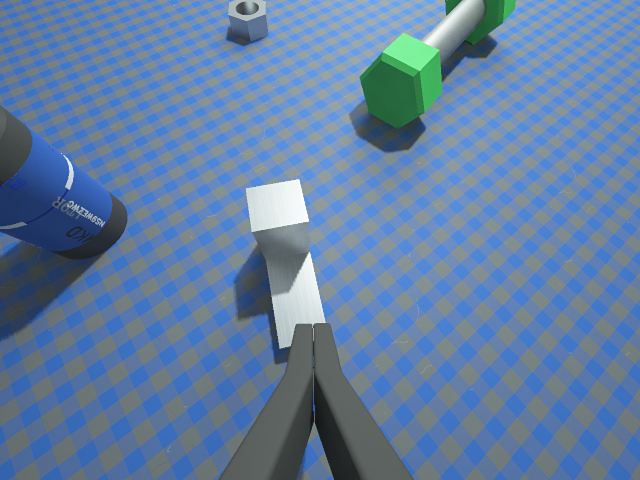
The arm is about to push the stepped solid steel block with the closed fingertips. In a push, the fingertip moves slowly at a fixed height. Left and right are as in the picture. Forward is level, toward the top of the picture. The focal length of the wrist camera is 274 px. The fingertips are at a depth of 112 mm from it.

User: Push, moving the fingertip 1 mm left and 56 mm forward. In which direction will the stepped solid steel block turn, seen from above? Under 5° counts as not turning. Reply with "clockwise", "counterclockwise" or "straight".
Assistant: counterclockwise

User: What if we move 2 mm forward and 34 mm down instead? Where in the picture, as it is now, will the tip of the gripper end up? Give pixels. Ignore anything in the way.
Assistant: (313, 345)

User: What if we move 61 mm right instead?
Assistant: (459, 346)

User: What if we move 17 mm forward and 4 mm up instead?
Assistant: (313, 304)

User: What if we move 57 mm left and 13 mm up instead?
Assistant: (155, 345)
